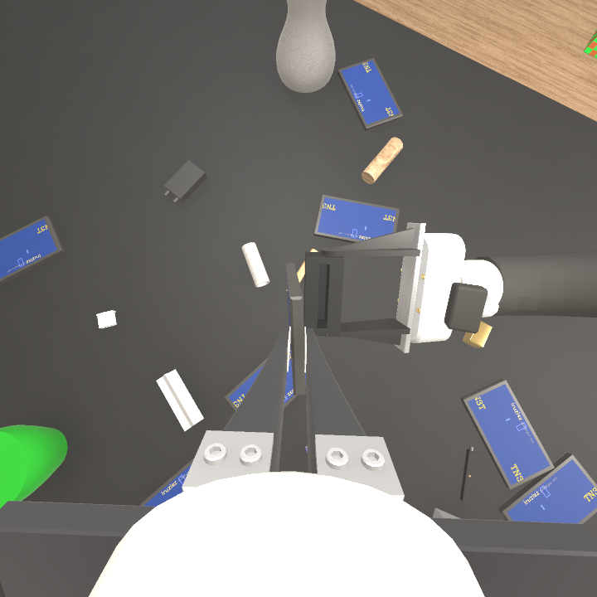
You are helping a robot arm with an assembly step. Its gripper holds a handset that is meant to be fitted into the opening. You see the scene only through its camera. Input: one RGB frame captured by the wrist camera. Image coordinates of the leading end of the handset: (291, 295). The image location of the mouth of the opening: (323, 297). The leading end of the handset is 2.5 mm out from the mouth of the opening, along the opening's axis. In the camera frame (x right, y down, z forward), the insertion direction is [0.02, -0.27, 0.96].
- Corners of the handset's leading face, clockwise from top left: (287, 264), (292, 264), (294, 324), (290, 324)
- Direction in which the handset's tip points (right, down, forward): [-0.04, -0.27, 0.96]
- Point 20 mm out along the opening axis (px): (324, 304)
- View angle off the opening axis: 16.6°
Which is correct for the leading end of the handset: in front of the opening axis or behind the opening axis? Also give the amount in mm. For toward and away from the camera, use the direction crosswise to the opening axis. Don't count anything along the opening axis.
In front, 5.2 mm
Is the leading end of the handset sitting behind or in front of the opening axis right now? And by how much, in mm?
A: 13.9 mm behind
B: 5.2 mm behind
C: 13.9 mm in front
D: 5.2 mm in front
D
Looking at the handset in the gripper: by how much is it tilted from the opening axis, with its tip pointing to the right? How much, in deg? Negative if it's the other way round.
-3.8
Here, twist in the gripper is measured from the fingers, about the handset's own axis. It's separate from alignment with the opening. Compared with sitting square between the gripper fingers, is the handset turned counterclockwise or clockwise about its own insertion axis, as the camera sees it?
Counterclockwise
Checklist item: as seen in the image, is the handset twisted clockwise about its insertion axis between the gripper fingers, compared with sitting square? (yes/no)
No
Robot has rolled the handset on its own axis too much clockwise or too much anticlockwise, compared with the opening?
anticlockwise
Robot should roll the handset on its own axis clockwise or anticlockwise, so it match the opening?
clockwise
